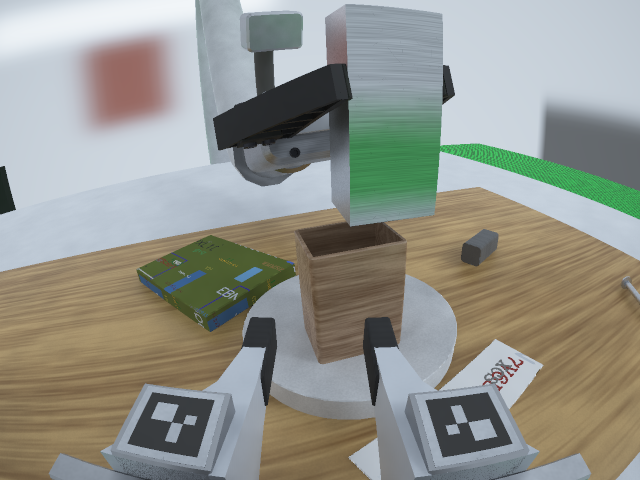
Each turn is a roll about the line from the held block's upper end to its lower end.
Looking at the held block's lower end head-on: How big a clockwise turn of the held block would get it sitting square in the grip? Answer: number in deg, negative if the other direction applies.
9.0
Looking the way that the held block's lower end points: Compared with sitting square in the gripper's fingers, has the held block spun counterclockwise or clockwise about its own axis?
clockwise
